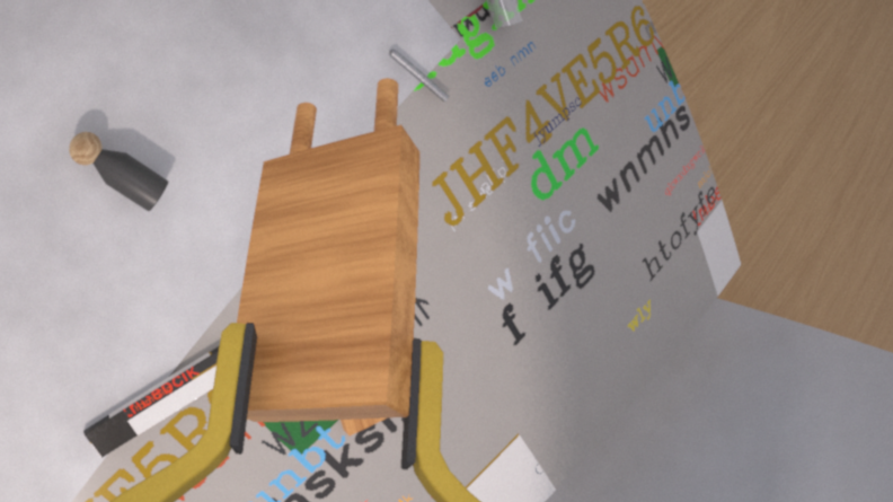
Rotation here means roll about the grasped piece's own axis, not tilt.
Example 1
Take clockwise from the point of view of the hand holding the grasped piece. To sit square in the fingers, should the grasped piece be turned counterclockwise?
No
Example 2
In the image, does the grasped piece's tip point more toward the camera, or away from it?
Away
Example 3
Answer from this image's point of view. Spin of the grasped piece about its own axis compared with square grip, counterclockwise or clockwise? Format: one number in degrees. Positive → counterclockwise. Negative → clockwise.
31
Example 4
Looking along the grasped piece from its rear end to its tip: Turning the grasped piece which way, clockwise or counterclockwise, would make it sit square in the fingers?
Clockwise
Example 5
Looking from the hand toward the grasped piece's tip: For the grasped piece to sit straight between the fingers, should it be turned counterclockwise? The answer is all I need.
No
